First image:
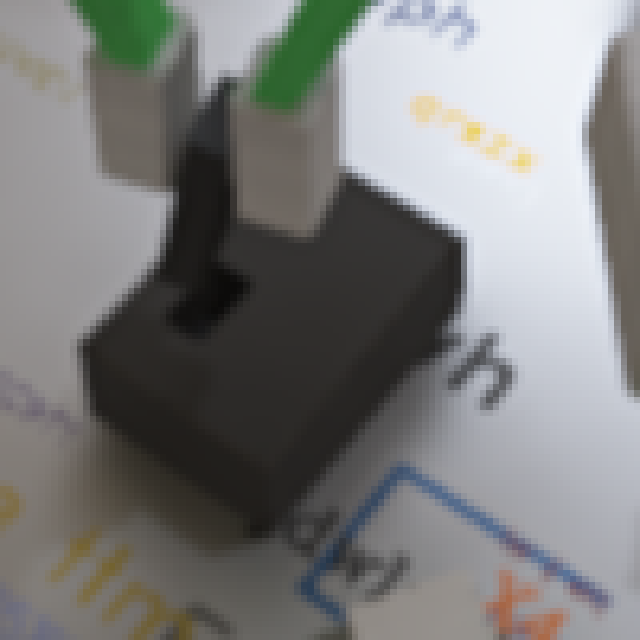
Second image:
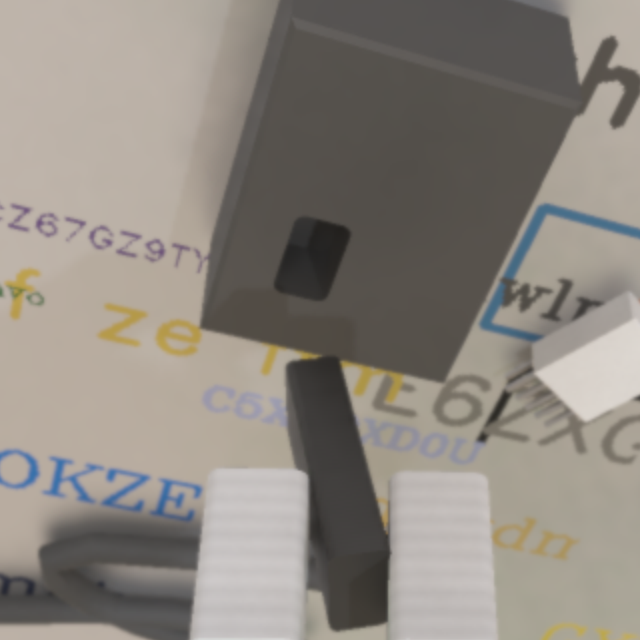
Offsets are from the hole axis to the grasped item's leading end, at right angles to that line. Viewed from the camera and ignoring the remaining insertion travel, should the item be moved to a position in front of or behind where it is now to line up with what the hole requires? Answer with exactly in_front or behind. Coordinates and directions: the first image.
behind
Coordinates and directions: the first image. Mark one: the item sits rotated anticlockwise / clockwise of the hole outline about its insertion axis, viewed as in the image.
anticlockwise
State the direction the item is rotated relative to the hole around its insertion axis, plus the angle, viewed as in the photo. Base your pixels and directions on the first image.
counterclockwise, 16°
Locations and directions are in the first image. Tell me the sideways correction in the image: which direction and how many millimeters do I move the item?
Right, 1.6 mm
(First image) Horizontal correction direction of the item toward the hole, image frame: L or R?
R
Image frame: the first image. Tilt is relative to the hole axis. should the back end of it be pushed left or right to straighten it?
left
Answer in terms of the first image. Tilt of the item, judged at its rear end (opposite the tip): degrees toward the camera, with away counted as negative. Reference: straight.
2°
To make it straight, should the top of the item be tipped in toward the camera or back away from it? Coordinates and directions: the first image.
It should be tipped 2 degrees back away from the camera.
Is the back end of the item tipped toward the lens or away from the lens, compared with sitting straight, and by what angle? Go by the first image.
Toward the lens, 2°
